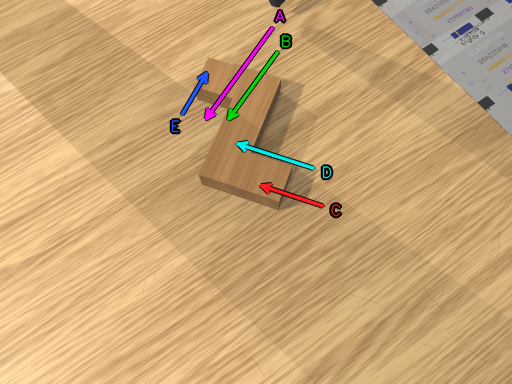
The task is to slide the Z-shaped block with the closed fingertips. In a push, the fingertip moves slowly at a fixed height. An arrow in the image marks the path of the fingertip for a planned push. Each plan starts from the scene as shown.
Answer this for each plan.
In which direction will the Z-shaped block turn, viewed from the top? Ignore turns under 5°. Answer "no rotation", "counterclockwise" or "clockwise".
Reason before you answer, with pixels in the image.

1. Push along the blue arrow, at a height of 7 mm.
Center of mass: (242, 130)
Path: (182, 113) to (206, 73)
Looking along the push, its line passes 44 mm left of the center of mass.
Pushing on the left turns it clockwise.
Answer: clockwise

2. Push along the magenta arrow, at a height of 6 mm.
Center of mass: (242, 130)
Path: (272, 28) to (206, 118)
Looking along the push, its line passes 27 mm right of the center of mass.
Pushing on the right turns it counterclockwise.
Answer: counterclockwise

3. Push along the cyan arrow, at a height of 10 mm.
Center of mass: (242, 130)
Path: (313, 168) to (238, 144)
Looking along the push, its line passes 11 mm left of the center of mass.
Pushing on the left turns it clockwise.
Answer: clockwise
